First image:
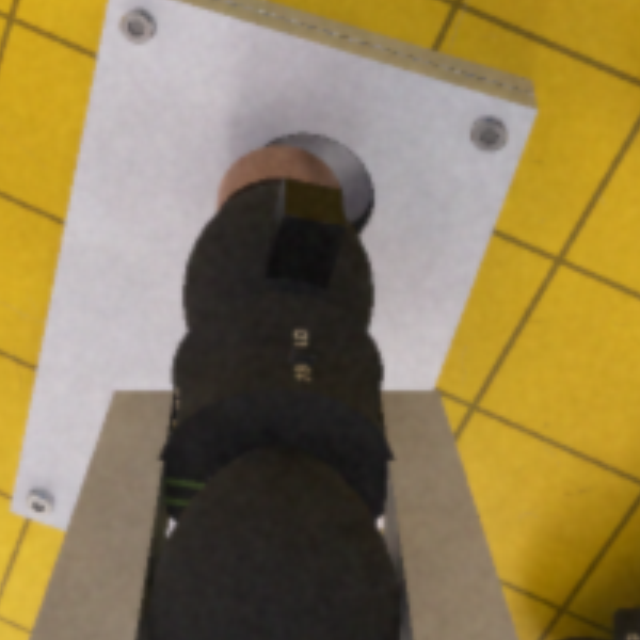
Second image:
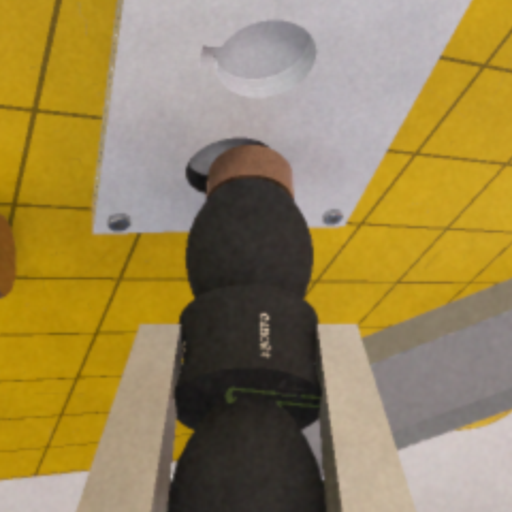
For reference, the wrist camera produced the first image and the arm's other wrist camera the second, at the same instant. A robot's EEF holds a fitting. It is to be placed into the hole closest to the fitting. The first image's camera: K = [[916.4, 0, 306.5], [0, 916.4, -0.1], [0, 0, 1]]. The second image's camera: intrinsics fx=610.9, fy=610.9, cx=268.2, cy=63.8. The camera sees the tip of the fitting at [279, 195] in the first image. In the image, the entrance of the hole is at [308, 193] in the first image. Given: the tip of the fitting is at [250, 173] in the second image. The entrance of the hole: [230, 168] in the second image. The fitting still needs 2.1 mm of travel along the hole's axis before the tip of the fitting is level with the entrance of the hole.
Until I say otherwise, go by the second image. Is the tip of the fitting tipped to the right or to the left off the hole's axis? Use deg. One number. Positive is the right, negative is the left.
10
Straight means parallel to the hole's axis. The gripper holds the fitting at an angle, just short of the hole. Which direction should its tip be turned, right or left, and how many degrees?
Left, 10 degrees
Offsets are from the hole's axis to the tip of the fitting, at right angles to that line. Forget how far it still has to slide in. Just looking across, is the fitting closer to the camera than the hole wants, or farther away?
farther away
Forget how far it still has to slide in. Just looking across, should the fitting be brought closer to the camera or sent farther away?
closer
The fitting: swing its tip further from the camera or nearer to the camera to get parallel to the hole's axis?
Nearer
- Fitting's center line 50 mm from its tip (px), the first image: [276, 478]
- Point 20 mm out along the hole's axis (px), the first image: [283, 266]
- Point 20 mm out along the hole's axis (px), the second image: [246, 245]
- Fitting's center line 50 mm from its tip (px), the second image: [248, 405]
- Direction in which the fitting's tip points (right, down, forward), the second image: [-0.02, -0.60, 0.80]
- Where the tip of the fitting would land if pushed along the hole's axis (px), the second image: [248, 166]
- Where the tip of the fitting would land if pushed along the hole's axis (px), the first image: [282, 189]
